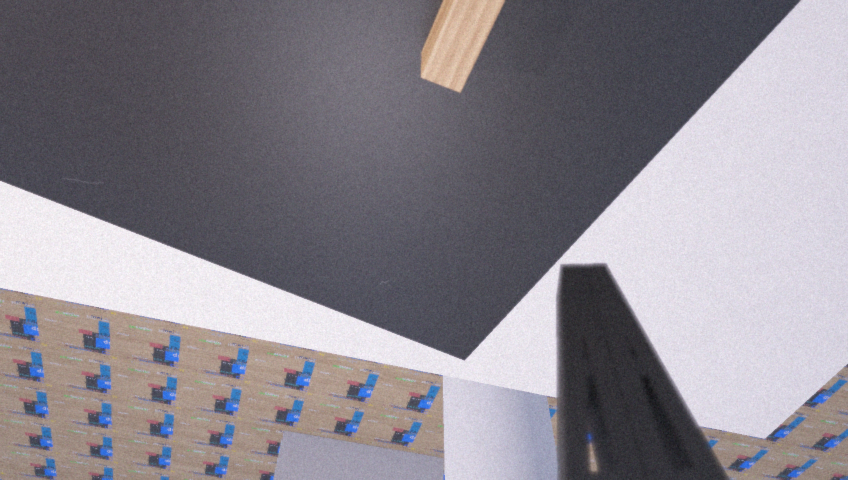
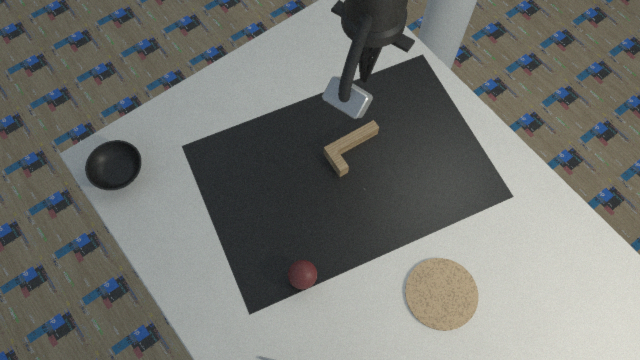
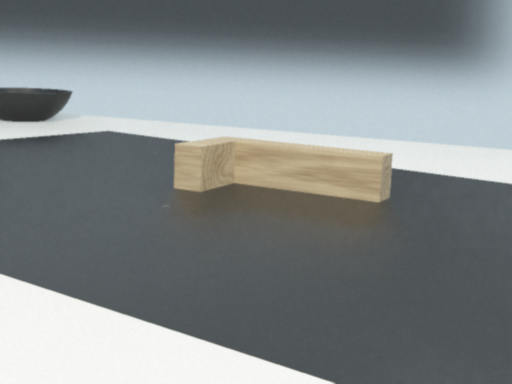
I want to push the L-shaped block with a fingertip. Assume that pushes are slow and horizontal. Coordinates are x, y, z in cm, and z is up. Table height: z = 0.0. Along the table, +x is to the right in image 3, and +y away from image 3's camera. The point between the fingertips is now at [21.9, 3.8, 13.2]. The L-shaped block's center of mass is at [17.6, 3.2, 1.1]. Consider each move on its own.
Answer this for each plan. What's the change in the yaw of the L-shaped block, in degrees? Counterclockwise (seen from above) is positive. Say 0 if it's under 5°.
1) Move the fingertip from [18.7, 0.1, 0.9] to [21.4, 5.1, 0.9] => 42
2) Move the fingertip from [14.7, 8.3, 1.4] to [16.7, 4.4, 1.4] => 14
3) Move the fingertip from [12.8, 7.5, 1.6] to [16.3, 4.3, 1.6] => 0
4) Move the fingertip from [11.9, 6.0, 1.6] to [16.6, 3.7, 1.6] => 0
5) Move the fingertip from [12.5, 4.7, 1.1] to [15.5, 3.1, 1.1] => 11
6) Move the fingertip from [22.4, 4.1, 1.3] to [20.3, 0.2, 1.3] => -30
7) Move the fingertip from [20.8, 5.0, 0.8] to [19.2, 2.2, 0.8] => -24
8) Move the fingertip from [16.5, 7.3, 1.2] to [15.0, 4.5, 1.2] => 19
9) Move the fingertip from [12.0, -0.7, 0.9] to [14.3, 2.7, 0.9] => -12
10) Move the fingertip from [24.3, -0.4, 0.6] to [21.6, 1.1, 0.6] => 0
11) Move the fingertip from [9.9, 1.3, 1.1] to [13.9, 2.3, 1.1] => 0
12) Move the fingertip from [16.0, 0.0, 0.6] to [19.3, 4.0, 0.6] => 22
